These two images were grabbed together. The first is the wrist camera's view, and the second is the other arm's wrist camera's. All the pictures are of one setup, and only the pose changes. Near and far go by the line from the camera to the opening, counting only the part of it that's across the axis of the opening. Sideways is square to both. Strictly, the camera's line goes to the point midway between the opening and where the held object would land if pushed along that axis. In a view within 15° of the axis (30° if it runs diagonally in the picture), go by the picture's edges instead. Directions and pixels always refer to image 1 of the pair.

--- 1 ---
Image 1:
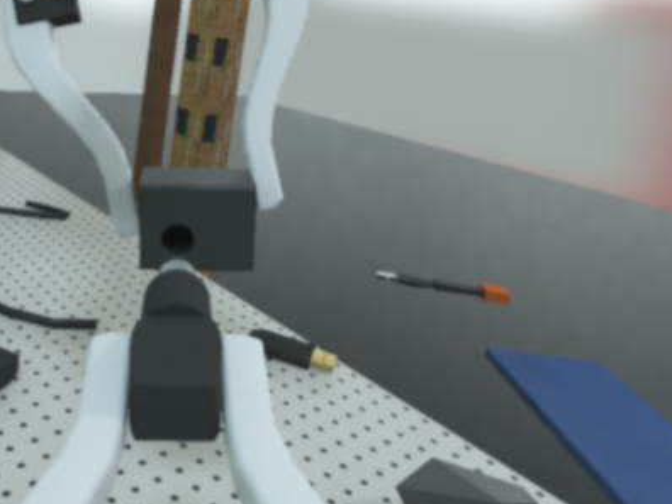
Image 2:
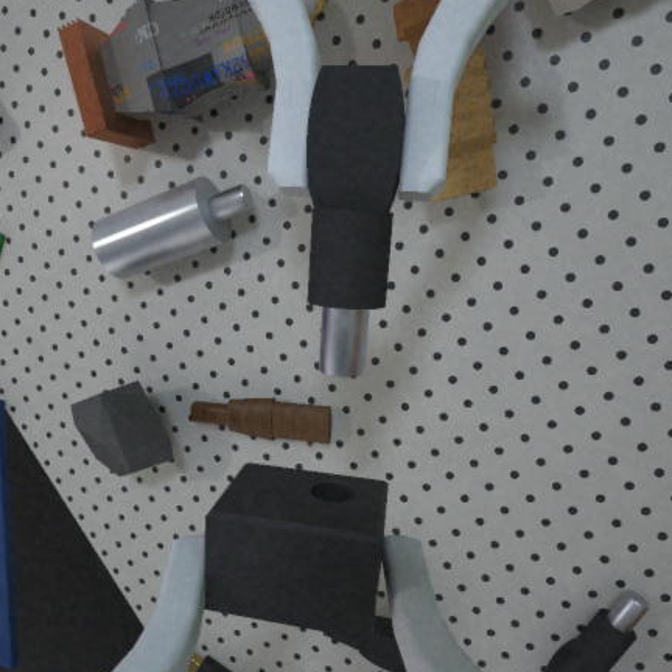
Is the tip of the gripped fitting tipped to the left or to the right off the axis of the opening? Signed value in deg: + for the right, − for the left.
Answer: 0
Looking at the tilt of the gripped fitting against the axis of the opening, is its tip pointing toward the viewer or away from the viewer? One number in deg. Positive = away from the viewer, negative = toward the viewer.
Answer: 0
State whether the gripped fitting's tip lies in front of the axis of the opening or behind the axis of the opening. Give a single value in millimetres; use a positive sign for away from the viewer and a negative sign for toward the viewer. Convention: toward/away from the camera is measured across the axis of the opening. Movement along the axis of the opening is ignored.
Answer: 0
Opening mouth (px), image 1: [177, 240]

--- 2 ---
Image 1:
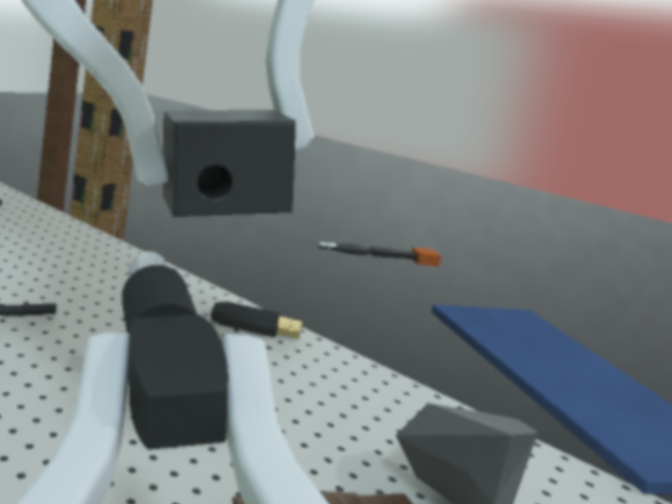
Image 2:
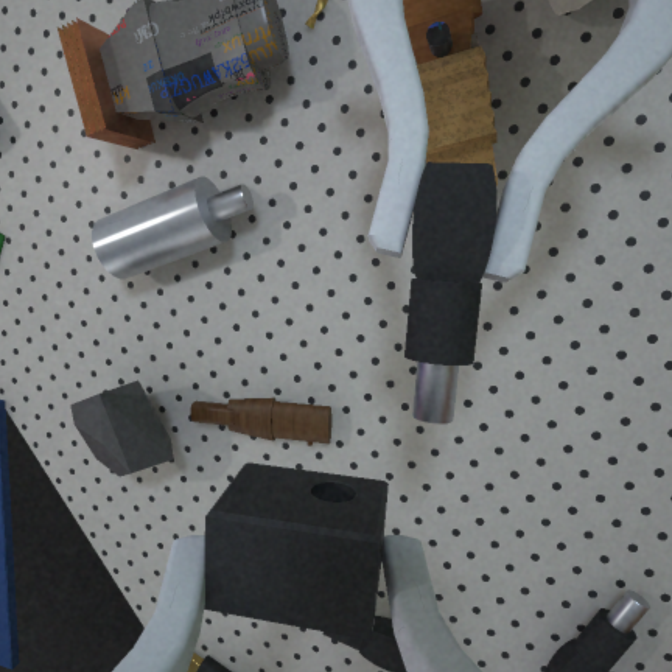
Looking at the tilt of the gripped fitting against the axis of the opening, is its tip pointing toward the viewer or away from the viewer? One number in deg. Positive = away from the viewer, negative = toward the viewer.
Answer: -3
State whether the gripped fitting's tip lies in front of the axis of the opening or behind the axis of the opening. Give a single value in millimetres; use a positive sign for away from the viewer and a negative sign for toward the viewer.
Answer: 6
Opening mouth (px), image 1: [215, 182]

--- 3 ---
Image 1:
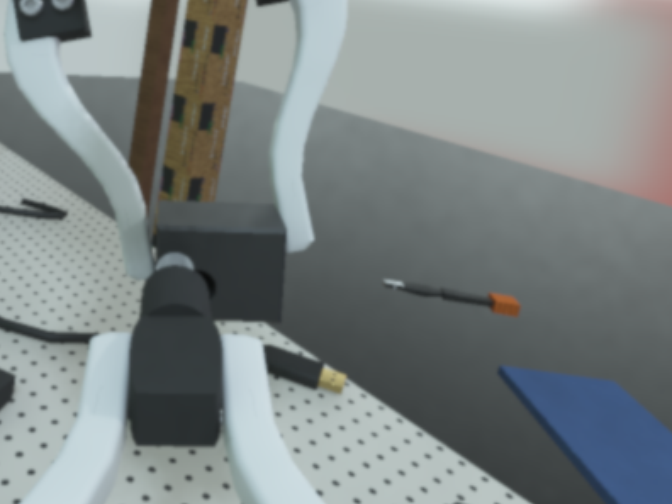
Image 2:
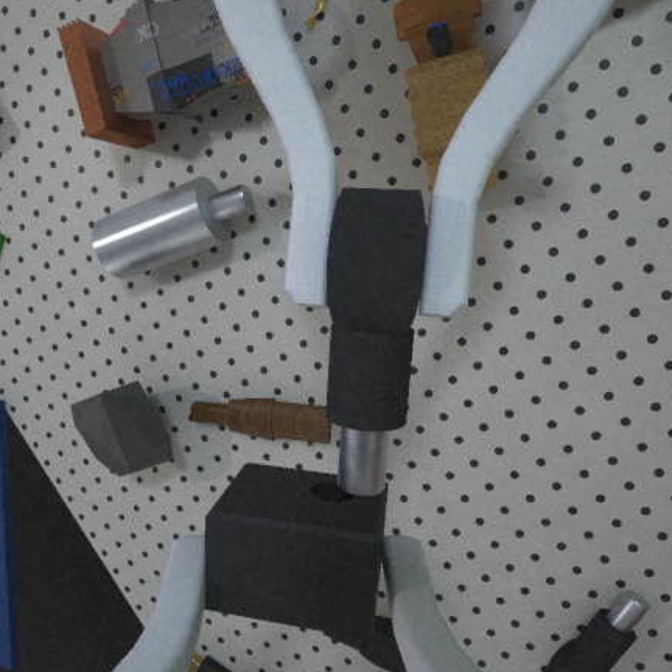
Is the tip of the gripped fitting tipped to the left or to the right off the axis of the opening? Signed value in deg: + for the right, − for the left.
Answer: 0
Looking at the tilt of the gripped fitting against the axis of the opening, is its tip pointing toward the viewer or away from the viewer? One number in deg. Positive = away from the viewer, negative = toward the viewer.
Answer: -2
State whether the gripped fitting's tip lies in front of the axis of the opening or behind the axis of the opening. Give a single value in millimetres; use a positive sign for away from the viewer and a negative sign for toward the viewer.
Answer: -7
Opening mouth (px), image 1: [197, 288]

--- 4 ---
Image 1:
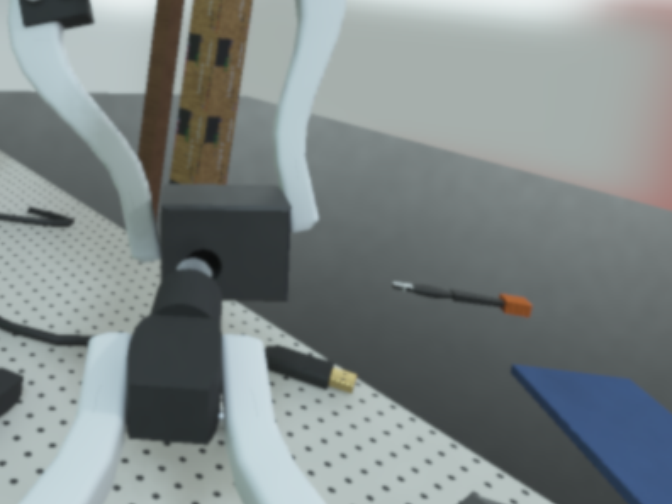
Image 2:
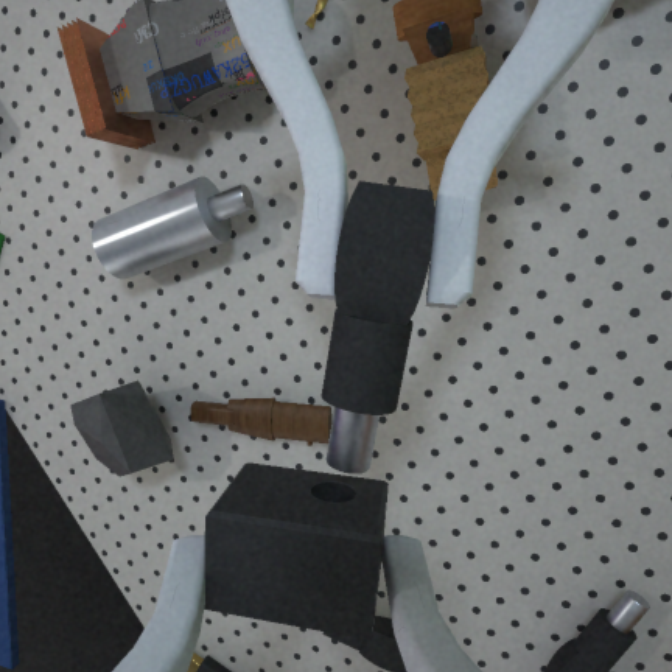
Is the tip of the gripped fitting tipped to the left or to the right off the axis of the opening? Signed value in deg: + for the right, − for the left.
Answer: 5
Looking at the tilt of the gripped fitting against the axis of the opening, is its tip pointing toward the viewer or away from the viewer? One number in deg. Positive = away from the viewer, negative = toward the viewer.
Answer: 0
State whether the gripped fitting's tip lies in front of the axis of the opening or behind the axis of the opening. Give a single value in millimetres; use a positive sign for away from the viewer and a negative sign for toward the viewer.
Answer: -1
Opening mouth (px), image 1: [203, 267]

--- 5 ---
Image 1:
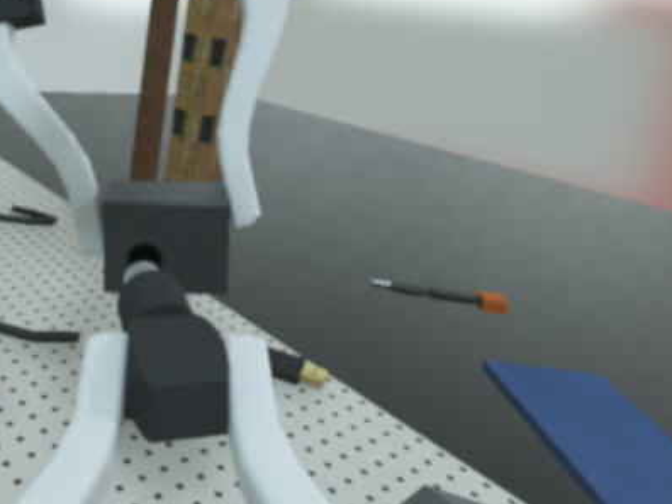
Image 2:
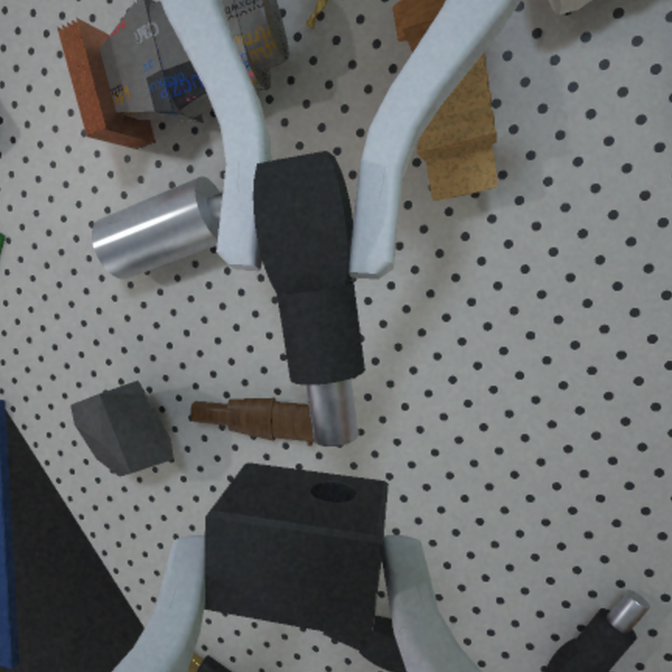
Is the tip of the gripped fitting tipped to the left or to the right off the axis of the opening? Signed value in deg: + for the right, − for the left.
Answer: -11
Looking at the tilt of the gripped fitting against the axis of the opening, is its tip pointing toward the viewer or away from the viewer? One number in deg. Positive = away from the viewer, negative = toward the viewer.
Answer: 2
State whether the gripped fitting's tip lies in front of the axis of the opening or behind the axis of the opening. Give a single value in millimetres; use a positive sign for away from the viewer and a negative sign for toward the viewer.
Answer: 0
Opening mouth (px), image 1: [144, 261]

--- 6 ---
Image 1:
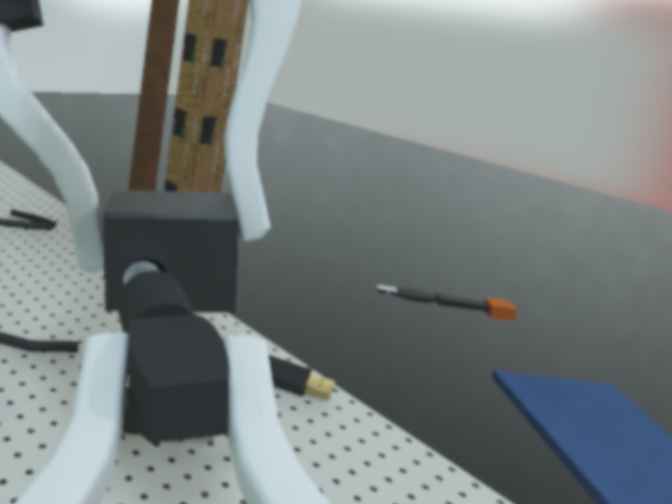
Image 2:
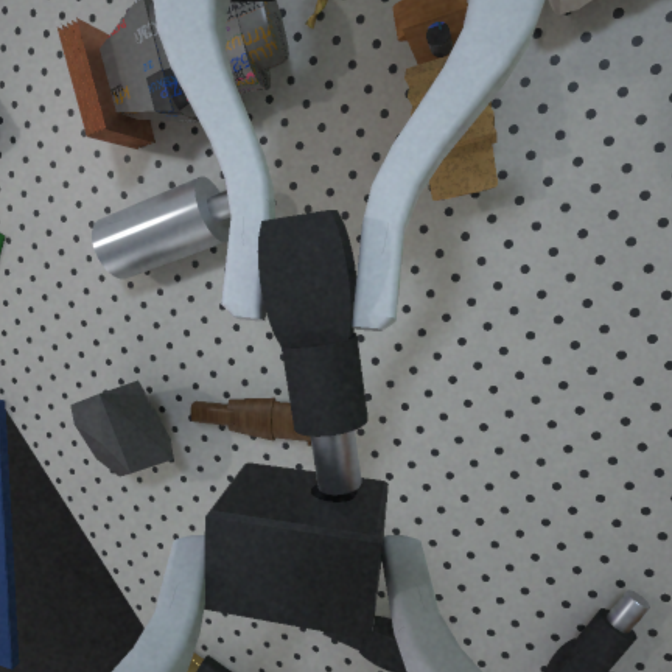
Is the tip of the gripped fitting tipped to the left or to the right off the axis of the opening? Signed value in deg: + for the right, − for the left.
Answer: -11
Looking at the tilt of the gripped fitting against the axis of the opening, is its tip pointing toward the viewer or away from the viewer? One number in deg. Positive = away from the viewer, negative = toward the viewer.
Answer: 2
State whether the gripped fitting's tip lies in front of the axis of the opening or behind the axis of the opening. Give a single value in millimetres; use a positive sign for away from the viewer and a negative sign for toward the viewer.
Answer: 0
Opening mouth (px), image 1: [147, 278]
